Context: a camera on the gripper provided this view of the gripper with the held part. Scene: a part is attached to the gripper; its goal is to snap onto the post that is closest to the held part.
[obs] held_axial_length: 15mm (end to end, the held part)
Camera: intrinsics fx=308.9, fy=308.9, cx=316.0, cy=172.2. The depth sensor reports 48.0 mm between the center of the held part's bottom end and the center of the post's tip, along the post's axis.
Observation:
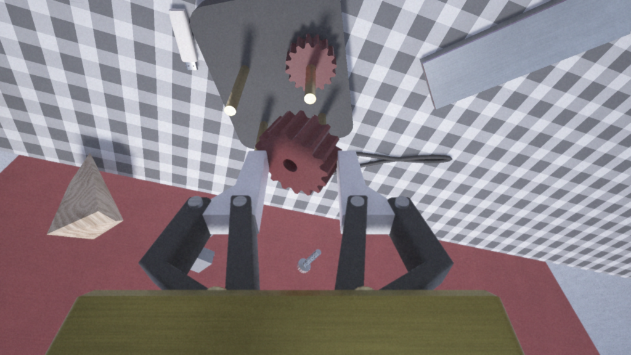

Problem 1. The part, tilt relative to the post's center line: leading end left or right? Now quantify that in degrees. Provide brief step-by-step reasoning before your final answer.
Leading end at (307, 143)
10 mm back along its center line: (296, 157)
If it were straight, that would be at (306, 158)
The difference has a component of 10.3 px left
At about 2.39 px/mm, that's 10.3 / 2.39 = 4.3 mm
Its back end leans asin(4.3 / 10) = 25° that way, so its leading end points right
So: Right, 25°

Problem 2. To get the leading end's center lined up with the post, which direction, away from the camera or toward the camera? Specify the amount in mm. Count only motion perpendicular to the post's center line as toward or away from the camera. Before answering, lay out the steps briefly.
Leading end at (307, 143), post at (310, 98)
Gap along the axis ≈ 48.0 mm
Pushed straight on, it lands at (309, 88)
Its miss has a component of 10.1 px toward the camera
Scale that way ≈ 1.6 px/mm
Offset = 10.1 / 1.6 = 6.3 mm
So: Away, 6.3 mm
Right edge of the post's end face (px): (315, 99)
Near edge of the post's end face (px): (310, 93)
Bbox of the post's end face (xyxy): [304, 93, 315, 103]
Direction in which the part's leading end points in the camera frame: [0.43, -0.64, 0.64]
